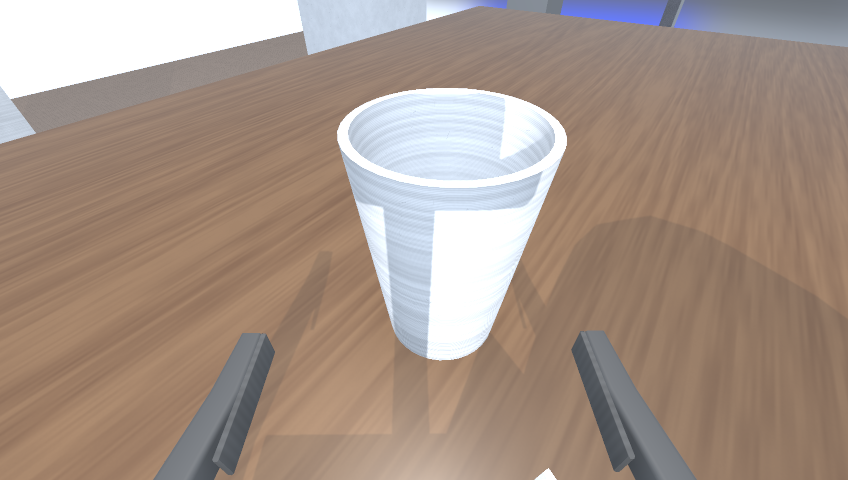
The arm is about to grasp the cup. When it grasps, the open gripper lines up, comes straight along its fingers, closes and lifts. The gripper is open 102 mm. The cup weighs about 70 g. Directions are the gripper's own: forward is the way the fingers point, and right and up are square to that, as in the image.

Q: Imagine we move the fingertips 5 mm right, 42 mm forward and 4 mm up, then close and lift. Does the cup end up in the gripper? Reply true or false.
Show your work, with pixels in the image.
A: Open fingertips: (311, 248) and (557, 246)
Their height above the table: 54 mm
Way in: clear.
The fingers overlap it by 26 mm from their tips.
Width at the pads: 62 mm
Once gripped, the pads press on it about 10° from head-on.
Weight: about 70 g
Center of mass: (444, 244)
The pads can hold that.
Answer: true
